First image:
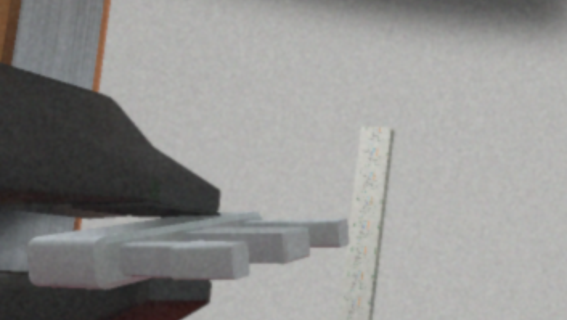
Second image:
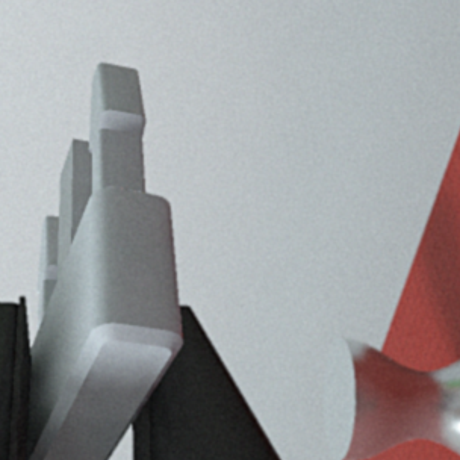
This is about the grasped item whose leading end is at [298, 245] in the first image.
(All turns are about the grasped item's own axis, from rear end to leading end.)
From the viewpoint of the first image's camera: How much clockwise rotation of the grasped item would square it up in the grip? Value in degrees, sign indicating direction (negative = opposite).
14
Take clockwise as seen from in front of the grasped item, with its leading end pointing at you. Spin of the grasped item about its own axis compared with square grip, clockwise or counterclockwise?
counterclockwise
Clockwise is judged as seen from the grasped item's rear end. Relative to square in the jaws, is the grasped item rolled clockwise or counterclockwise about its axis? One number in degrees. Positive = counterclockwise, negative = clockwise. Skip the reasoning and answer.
-14
